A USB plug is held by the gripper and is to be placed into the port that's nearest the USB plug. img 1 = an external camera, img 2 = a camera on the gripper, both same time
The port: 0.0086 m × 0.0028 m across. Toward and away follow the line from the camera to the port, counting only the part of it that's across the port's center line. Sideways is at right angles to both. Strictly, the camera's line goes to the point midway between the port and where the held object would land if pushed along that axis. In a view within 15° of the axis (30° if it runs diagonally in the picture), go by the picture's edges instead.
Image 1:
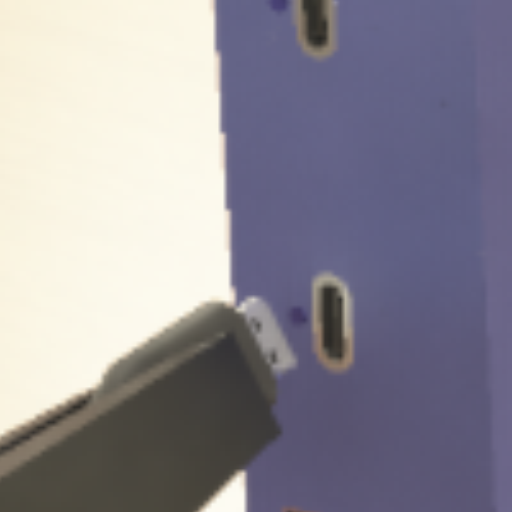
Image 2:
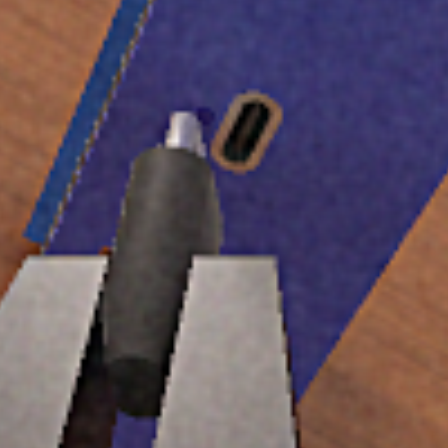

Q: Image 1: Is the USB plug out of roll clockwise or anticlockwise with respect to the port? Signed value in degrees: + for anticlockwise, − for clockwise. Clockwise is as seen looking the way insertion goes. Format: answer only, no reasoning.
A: 27.4
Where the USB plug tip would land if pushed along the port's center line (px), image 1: [296, 318]
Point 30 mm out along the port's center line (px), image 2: [173, 358]
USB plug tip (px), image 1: [272, 332]
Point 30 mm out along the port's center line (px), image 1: [153, 425]
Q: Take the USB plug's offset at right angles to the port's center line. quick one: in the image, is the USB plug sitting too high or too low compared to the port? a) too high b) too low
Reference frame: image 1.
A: a
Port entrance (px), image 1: [332, 322]
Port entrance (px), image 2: [246, 132]
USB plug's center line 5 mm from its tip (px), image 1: [246, 349]
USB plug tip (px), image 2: [190, 143]
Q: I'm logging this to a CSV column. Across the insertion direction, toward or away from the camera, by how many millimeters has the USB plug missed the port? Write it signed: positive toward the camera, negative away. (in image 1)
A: -4.1
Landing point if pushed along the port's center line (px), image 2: [199, 116]
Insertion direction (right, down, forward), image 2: [0.08, -0.70, 0.70]
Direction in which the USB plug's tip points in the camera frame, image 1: [0.59, -0.38, 0.71]
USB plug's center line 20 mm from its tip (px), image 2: [157, 298]
